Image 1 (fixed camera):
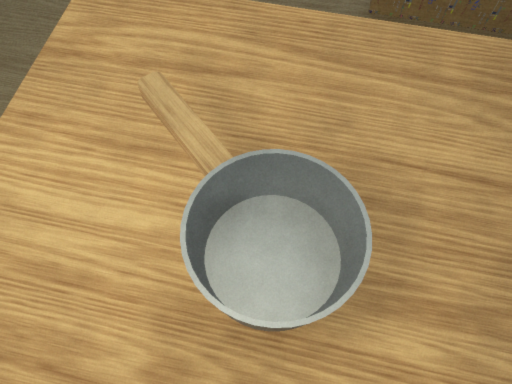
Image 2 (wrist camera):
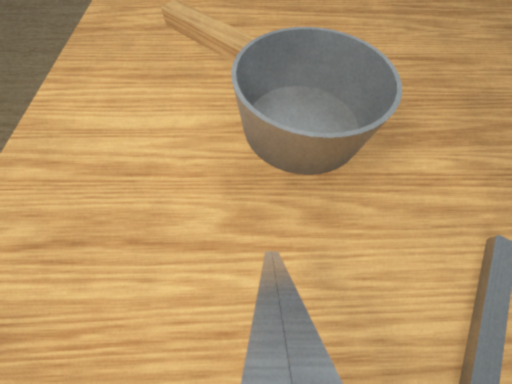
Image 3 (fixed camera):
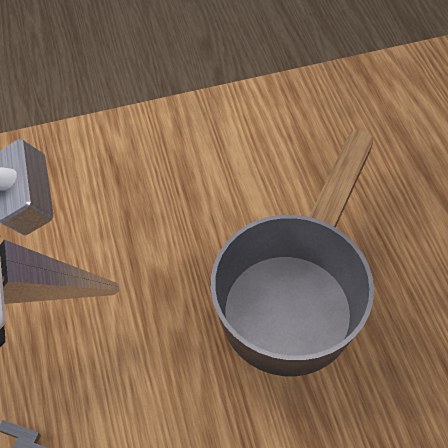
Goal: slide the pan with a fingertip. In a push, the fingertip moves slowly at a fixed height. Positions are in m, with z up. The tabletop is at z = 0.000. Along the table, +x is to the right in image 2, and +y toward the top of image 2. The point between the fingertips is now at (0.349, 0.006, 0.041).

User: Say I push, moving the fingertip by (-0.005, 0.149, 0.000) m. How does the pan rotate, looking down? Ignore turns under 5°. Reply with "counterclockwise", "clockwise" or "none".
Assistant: clockwise
